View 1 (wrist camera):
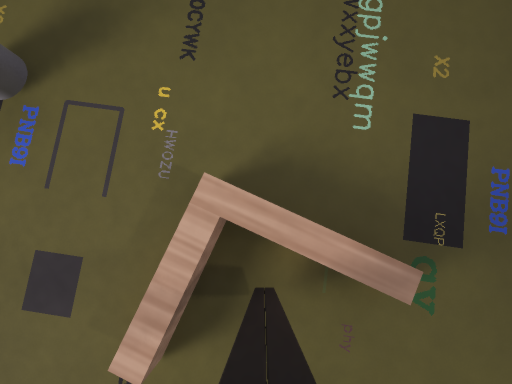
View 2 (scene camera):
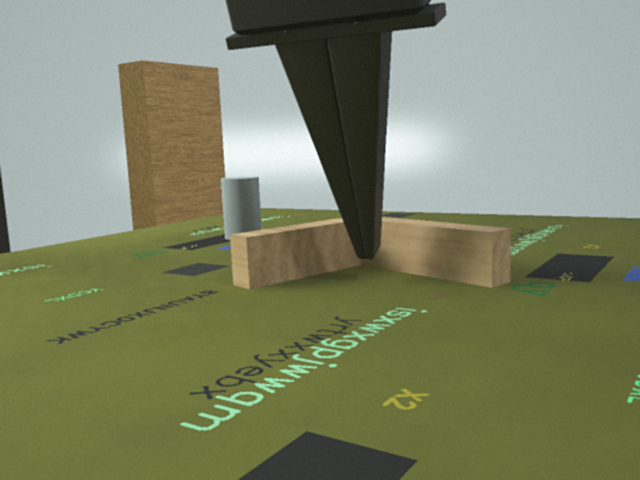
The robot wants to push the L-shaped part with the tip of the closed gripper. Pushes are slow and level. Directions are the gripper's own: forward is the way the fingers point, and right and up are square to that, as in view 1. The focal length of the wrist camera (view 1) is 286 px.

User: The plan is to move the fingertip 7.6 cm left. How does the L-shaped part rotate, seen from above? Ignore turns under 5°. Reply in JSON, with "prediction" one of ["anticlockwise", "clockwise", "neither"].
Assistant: {"prediction": "clockwise"}

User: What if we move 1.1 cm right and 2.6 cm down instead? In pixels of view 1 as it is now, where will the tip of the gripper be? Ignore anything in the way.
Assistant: [286, 342]

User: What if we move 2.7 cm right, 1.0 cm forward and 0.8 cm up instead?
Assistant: [316, 273]
